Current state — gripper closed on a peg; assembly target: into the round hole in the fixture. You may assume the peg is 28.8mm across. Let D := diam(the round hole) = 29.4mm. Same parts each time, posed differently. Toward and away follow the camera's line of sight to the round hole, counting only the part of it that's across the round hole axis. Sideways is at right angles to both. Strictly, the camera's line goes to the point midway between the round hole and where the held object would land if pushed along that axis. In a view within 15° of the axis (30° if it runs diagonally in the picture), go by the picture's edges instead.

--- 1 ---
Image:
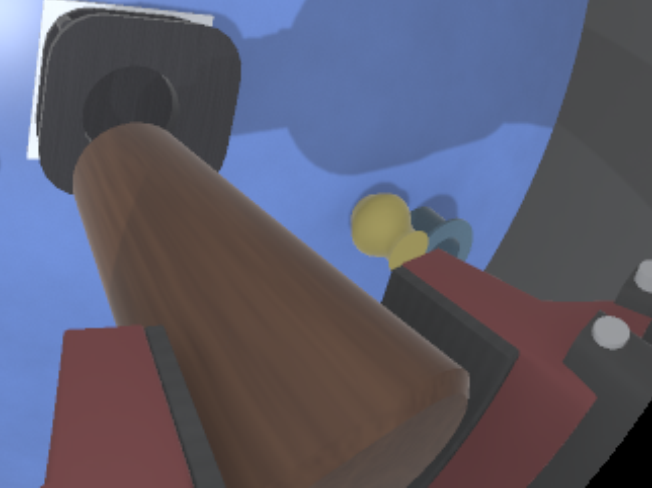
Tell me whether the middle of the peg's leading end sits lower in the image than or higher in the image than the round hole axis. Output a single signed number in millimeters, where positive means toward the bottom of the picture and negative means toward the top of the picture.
8
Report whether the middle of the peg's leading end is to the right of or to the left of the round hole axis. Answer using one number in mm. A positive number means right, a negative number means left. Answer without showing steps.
-6
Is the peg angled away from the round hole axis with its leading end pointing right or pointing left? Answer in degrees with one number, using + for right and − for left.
-1
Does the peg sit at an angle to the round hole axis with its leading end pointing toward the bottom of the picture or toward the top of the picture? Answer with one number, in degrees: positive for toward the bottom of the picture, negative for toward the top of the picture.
4
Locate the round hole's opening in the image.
[131, 114]
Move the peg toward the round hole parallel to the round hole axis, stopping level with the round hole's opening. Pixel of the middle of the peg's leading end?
[110, 140]

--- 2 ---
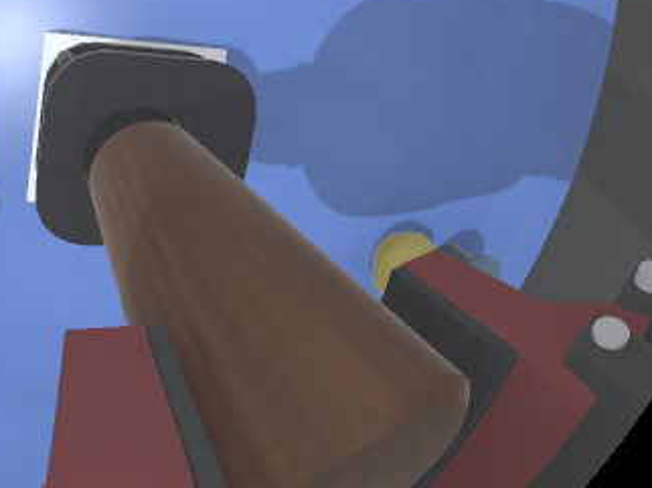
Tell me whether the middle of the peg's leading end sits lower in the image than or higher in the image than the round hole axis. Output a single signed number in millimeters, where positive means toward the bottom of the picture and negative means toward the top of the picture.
0
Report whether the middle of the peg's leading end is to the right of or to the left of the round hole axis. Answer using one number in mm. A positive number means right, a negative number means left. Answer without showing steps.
0
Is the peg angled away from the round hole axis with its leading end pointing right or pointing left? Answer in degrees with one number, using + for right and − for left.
0
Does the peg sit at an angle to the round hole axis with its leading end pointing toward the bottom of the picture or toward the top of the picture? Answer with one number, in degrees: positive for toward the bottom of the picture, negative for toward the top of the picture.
0
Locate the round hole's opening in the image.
[136, 159]
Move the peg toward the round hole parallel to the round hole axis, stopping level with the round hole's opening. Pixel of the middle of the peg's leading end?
[136, 159]

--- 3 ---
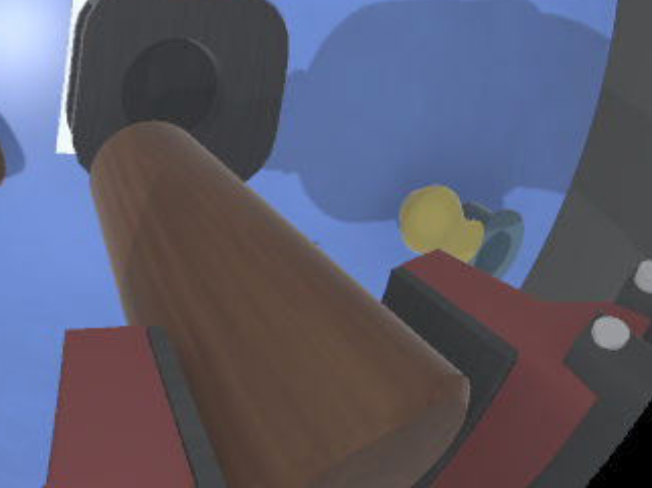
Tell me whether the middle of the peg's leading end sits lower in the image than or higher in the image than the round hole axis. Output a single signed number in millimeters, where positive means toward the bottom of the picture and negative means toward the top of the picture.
18
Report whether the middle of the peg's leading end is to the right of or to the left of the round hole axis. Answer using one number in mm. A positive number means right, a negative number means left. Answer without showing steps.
-10
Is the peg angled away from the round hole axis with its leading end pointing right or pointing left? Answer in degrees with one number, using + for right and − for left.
0
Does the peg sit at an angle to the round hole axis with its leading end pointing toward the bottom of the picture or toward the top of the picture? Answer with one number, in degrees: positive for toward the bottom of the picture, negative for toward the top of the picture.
0
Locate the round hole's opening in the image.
[175, 92]
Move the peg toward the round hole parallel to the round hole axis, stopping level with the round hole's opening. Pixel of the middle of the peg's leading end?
[136, 159]

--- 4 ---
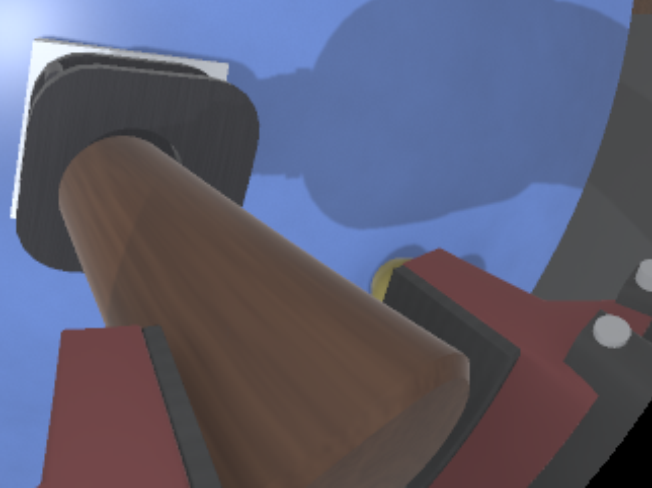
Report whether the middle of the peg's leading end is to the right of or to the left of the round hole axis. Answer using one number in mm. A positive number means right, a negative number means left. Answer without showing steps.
-3
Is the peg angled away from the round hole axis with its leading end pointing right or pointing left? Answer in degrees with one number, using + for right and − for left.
-7
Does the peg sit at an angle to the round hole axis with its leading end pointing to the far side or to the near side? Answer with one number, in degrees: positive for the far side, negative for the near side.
1
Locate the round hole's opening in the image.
[127, 183]
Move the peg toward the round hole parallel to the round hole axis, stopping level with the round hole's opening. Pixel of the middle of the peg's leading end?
[114, 187]

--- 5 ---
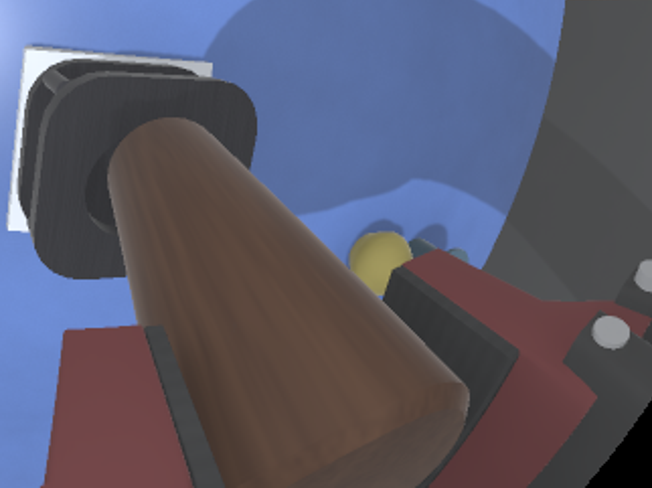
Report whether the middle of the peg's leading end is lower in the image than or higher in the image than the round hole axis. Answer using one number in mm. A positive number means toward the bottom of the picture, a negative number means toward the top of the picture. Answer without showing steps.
-7
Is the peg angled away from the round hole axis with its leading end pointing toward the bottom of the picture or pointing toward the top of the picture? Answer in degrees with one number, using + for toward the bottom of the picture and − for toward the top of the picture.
-9
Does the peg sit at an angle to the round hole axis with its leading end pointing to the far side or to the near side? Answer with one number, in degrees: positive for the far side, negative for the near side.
10
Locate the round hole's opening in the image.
[140, 187]
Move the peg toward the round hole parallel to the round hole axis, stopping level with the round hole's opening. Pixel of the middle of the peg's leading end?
[159, 166]

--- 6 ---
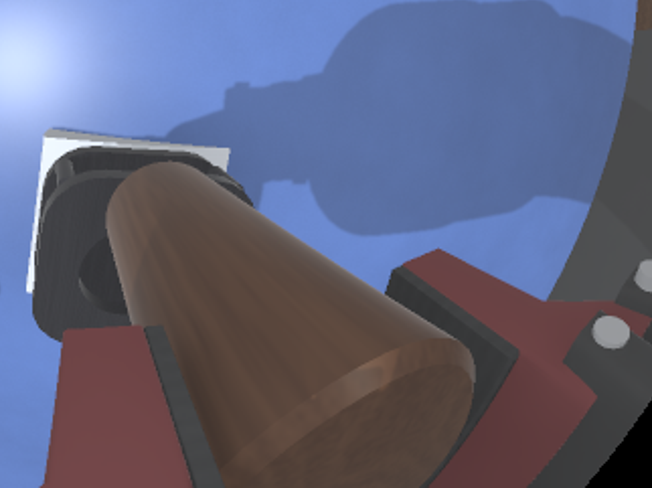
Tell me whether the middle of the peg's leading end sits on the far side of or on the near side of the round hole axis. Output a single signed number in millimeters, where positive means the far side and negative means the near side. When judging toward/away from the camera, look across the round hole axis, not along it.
-16
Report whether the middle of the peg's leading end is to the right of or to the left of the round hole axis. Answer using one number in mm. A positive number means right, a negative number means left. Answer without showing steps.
13
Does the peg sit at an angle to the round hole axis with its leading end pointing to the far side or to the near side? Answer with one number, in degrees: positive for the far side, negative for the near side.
7
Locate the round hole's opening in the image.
[132, 273]
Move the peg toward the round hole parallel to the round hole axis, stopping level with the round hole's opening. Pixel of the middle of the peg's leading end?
[158, 208]

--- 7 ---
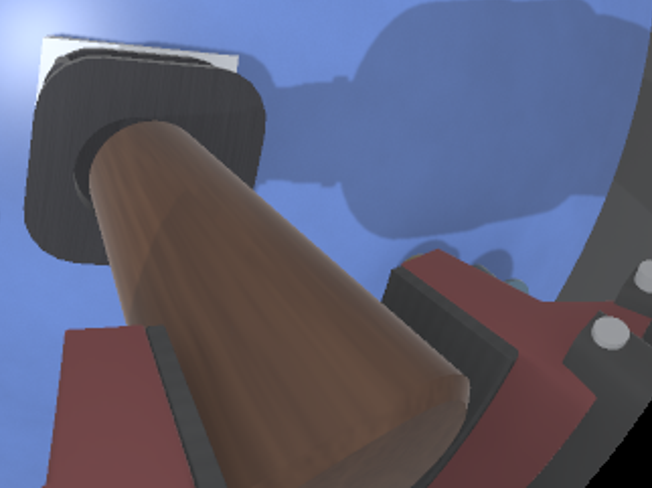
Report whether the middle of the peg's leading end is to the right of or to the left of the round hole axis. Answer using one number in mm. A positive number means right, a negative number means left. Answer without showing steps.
3
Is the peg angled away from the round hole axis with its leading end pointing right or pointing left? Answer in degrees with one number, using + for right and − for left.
-3
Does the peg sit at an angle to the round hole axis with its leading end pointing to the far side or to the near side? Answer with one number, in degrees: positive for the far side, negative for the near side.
-2
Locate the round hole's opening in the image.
[132, 173]
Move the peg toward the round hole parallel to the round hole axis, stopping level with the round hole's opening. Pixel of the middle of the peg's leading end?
[145, 171]

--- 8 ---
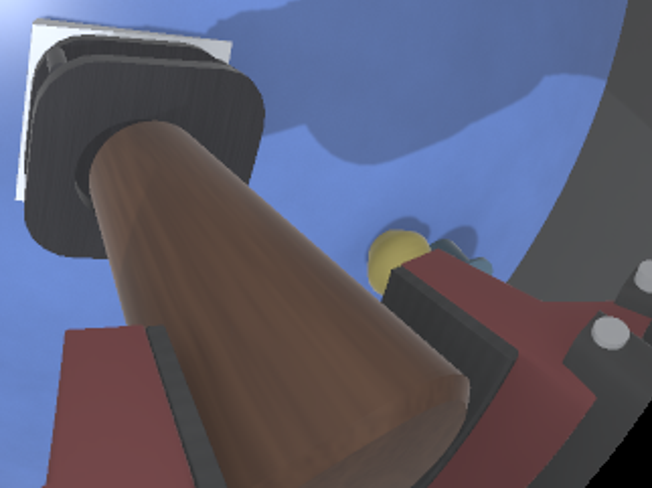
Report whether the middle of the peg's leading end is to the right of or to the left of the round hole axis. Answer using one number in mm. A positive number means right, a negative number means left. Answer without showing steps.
3
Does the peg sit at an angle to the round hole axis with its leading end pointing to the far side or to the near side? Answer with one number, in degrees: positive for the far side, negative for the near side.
7
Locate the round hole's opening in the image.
[133, 173]
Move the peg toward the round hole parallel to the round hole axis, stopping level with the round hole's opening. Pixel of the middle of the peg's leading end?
[144, 171]
